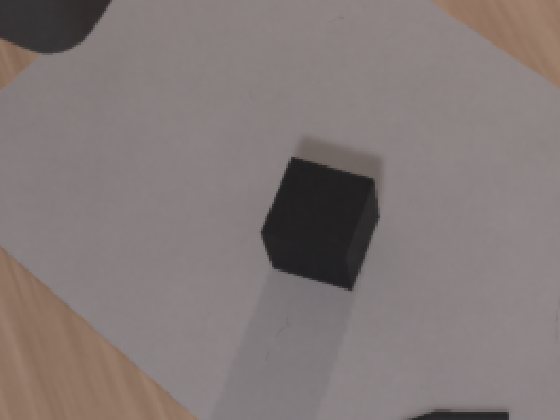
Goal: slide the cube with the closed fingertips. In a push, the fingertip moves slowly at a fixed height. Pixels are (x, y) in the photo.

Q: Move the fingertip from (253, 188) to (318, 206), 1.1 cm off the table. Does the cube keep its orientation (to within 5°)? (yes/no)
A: no
